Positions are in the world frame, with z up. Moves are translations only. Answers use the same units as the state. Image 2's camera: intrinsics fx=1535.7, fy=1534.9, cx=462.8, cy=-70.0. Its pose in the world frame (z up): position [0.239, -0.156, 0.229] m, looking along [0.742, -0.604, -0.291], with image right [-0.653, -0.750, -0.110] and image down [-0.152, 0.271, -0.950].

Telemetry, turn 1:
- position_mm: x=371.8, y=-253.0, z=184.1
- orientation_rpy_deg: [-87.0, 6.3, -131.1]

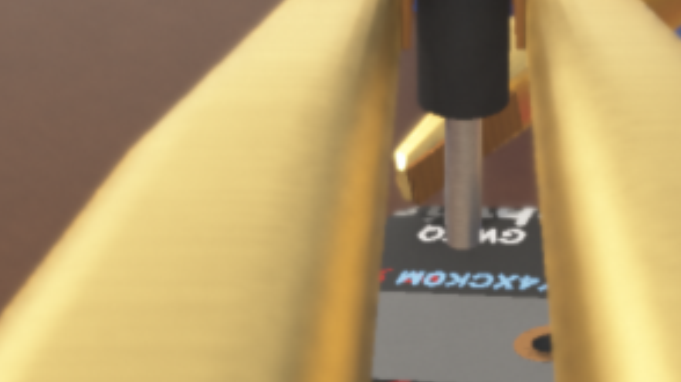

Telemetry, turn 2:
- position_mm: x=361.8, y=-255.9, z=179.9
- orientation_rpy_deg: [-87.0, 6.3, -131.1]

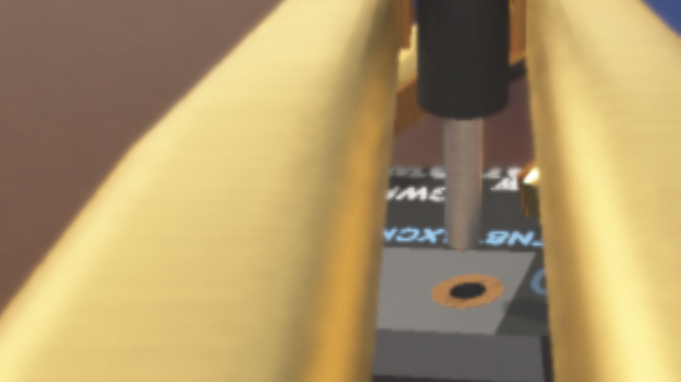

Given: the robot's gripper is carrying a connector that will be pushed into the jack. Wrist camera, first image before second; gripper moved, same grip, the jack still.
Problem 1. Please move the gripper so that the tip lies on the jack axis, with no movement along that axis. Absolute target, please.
x=362.6, y=-256.6, z=179.8

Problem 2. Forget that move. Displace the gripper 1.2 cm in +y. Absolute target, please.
x=361.8, y=-243.9, z=179.9
